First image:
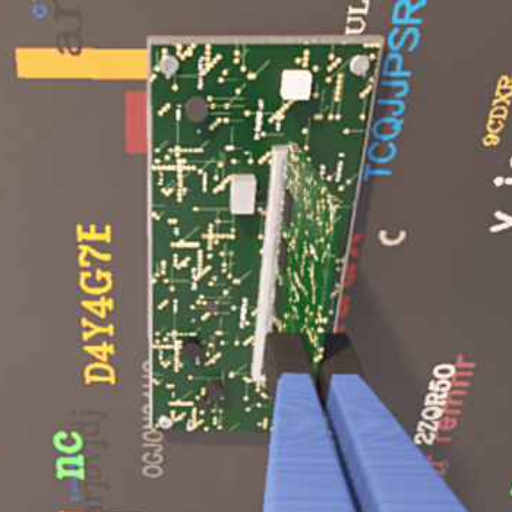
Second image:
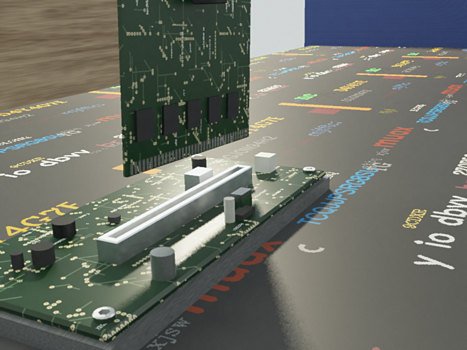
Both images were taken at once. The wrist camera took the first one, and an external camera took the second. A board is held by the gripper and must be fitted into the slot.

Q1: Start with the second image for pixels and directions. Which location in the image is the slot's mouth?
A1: [187, 196]
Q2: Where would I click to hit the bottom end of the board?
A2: [196, 153]
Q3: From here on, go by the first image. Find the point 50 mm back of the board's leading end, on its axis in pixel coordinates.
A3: [304, 344]
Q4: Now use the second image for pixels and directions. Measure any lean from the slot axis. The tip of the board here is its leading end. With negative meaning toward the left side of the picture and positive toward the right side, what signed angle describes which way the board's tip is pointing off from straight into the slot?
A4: -2°
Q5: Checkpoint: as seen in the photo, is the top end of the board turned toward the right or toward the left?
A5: right
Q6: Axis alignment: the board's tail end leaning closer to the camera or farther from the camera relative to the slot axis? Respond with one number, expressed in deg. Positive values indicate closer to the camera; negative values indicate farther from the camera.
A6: -3
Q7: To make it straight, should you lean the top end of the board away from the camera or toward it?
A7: toward
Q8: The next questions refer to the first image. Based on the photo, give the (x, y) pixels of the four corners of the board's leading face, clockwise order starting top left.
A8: [286, 146], [292, 146], [269, 373], [265, 372]
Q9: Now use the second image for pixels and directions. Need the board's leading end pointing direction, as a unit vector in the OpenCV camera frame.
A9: [-0.01, 0.97, 0.24]
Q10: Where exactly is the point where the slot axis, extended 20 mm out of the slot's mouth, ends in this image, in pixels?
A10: [184, 139]
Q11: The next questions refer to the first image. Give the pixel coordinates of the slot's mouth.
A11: [274, 278]
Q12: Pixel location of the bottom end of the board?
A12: [277, 269]
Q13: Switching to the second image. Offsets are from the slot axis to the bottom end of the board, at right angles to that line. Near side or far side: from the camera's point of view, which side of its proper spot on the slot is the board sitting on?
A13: Far side
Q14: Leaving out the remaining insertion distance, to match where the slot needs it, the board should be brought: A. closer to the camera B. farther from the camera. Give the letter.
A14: A
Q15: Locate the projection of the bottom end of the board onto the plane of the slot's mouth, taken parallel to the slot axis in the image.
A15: [197, 188]
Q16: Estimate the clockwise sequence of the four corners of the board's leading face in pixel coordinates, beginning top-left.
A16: [127, 175], [243, 137], [246, 137], [131, 176]
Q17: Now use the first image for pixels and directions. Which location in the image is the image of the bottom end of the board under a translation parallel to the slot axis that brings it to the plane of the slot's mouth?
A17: [272, 253]
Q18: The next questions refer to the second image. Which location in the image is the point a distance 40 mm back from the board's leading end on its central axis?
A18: [195, 37]
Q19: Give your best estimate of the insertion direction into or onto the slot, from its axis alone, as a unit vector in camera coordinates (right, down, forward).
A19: [0.03, 0.96, 0.28]
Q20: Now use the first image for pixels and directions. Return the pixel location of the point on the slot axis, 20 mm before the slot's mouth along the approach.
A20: [281, 306]
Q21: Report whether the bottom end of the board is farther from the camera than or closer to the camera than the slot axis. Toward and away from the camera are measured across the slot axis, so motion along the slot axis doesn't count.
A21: closer
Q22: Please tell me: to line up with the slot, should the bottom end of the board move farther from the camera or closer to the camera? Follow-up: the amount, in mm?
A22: farther, 9.3 mm
